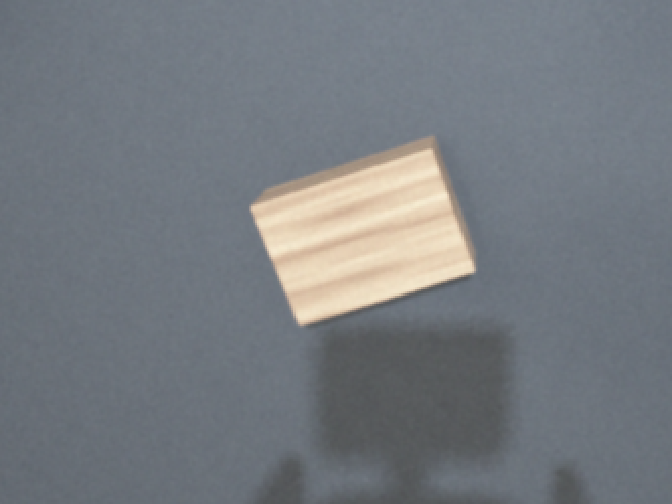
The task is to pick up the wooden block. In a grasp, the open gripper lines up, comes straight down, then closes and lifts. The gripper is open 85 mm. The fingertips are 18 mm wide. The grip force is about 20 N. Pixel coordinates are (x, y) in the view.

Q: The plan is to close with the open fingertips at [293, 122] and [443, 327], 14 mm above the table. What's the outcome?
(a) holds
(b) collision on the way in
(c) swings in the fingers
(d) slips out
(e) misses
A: a
